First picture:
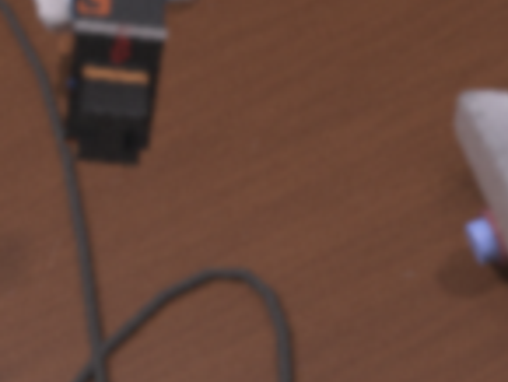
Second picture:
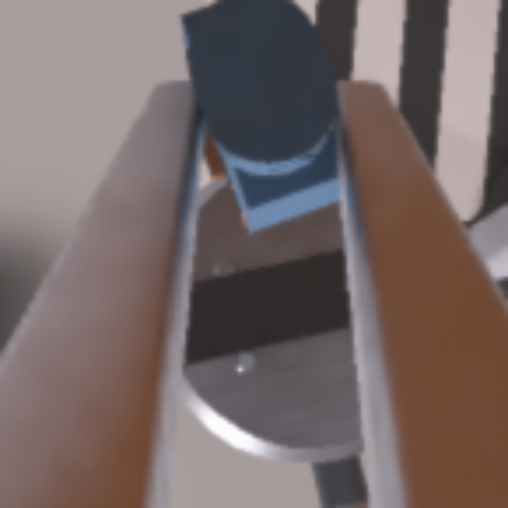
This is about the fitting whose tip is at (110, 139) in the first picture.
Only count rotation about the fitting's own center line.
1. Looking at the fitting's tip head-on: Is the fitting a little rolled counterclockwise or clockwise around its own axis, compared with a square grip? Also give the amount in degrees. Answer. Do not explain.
clockwise, 19.6°
